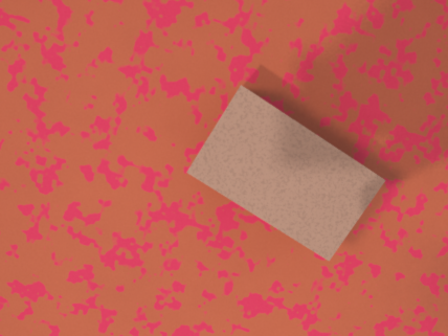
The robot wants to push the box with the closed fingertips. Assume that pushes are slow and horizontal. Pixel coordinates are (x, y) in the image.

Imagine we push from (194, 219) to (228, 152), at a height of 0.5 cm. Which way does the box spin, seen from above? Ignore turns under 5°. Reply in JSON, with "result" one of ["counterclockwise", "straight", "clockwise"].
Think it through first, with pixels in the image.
In the image, it goes mostly up.
The center of mass is at (282, 170).
The push's line passes left of the center of mass.
Pushing up, left of the center of mass, turns it clockwise.
Answer: {"result": "clockwise"}
